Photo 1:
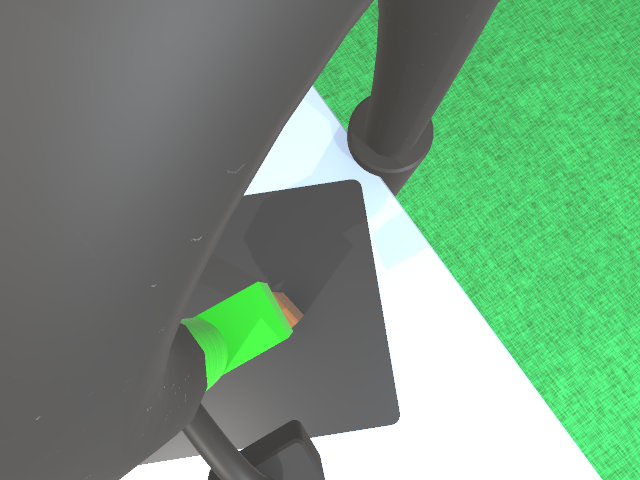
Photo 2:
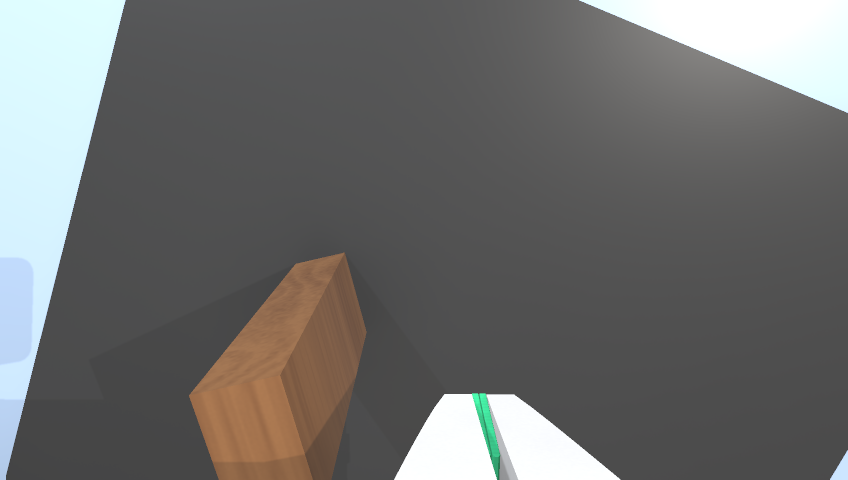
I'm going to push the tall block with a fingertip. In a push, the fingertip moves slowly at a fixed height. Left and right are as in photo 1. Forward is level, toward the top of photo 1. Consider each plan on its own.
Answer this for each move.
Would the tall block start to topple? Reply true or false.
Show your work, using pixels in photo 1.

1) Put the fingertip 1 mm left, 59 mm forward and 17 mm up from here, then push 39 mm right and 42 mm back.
Center of mass: (282, 312)
Path: (226, 267) to (271, 318)
The push is 93 mm up, and the edge of the base is 17 mm past the center of mass.
Tipping takes table friction over about 0.2, and most tables have more.
Answer: true

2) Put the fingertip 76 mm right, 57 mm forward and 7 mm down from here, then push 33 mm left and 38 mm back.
Center of mass: (282, 312)
Path: (317, 270) to (279, 313)
The push is 70 mm up, and the edge of the base is 10 mm past the center of mass.
Tipping takes table friction over about 0.1, and most tables have more.
Answer: true
